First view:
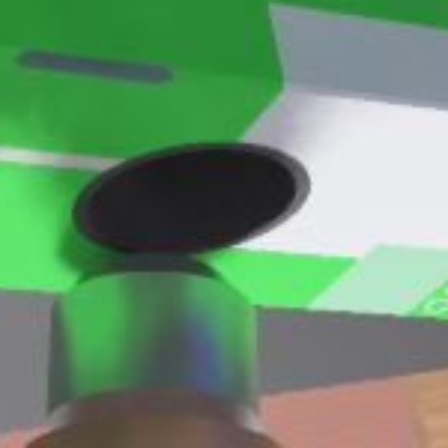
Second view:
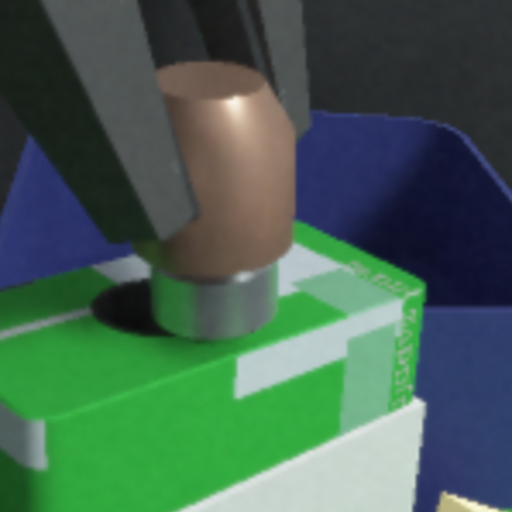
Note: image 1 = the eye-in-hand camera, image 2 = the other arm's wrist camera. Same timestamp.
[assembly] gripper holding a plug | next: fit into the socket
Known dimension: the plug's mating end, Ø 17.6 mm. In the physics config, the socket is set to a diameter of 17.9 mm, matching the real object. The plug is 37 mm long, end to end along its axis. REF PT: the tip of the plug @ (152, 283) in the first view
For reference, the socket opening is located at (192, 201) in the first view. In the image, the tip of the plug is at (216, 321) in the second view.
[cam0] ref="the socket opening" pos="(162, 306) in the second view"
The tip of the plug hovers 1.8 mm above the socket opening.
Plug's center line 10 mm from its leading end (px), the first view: (153, 409)
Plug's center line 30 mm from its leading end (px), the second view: (210, 131)
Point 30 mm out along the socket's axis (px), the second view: (166, 115)
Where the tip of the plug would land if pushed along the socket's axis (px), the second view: (216, 331)
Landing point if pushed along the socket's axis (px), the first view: (150, 262)
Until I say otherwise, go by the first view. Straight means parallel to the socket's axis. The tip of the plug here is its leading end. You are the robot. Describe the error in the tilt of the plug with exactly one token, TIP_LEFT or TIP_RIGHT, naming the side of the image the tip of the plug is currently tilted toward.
TIP_RIGHT
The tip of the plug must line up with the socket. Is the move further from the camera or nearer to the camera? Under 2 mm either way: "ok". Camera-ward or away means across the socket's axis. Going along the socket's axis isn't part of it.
Nearer
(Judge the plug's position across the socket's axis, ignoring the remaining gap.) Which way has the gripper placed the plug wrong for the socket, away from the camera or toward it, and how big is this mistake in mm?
Away from the camera, 10.6 mm.
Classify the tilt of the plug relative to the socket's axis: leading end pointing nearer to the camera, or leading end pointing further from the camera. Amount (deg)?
Further, 1 degree
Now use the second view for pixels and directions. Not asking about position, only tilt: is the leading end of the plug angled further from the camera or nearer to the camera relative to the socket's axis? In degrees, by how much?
Further, 6 degrees
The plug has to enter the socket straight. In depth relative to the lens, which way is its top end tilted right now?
Toward the lens
